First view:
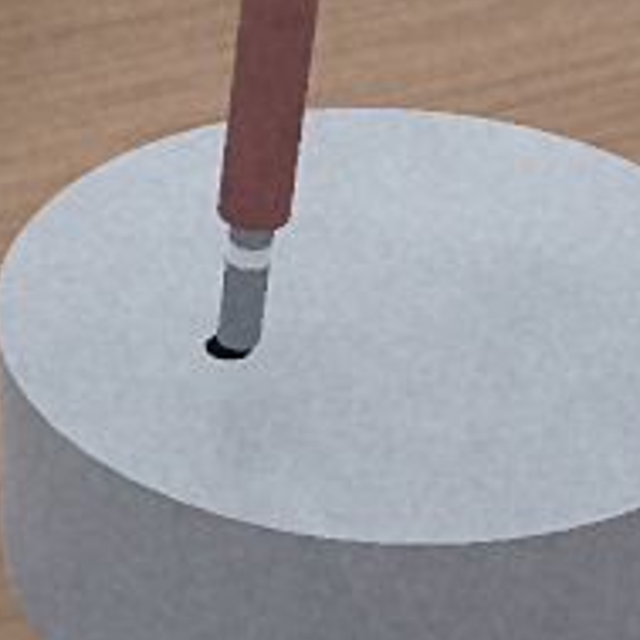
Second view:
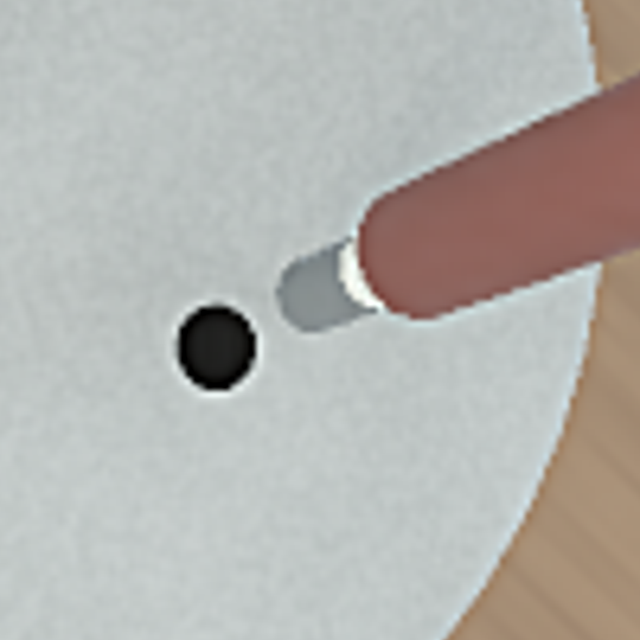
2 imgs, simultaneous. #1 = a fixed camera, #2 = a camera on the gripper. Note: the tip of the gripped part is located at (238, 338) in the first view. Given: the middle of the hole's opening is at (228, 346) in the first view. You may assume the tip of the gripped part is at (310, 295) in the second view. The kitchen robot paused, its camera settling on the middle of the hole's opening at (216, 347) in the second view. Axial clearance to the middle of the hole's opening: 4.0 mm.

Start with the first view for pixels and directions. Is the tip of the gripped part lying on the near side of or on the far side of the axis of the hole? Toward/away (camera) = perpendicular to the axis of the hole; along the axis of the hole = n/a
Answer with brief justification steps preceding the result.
The first view: tip at (238, 338), hole at (228, 346)
The second view: tip at (310, 295), hole at (216, 347)
Let g be the gap along the axis, d the offset away from the first view's camera, and s the offset to the right in the first view
s ≈ 0.9 mm
In the first view it looks 0.8 mm out along the axis: 0.83 g + 0.56 d = 0.8
In the second view it looks 5.3 mm out along the axis: 0.36 g - 0.91 d - 0.23 s = 5.3
Solving: g = 4.0 mm, d = -4.5 mm
So: Near side
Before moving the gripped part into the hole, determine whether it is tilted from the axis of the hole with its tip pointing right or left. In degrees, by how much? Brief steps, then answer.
Tip at (238, 338)
30 mm back along its center line: (273, 55)
If it were straight, that would be at (246, 50)
The difference has a component of 26.7 px right
At about 11.55 px/mm, that's 26.7 / 11.55 = 2.3 mm
Its back end leans asin(2.3 / 30) = 4° that way, so its tip points left
So: Left, 4°
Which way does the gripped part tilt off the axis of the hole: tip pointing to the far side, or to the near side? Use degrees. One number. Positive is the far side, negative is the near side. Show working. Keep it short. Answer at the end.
If it were straight, the gripped part would be seen about 56° from end-on
It's seen about 55° from end-on
Its back end leans 56 - 55 = 1° to the near side, so its tip points to the far side
So: +1
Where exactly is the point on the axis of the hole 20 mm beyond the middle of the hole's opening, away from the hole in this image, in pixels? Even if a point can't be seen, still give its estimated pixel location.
(233, 164)
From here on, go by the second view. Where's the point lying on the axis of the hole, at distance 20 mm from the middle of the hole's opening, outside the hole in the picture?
(368, 324)
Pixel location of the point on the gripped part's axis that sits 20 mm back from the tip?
(473, 229)
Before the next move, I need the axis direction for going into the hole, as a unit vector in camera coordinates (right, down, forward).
[-0.48, 0.20, 0.85]
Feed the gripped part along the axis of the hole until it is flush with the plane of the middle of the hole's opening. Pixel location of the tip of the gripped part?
(282, 300)
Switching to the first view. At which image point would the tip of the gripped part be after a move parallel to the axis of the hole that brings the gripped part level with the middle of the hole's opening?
(237, 373)
